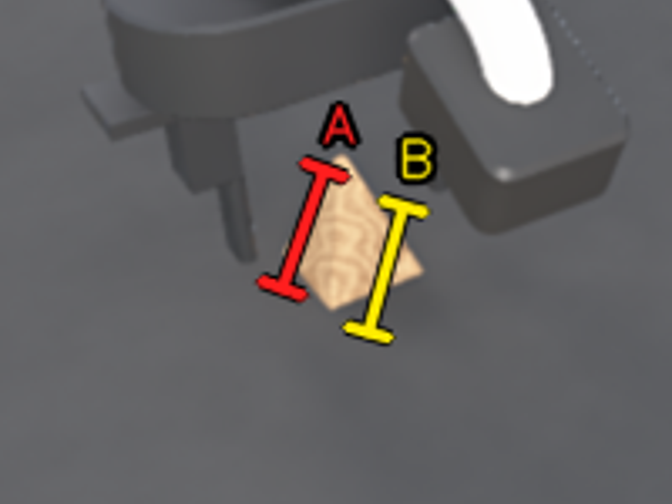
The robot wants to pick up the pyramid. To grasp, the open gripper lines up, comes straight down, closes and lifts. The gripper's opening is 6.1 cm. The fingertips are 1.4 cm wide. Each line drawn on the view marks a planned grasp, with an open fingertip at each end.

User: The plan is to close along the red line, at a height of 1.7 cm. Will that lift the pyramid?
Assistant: No.
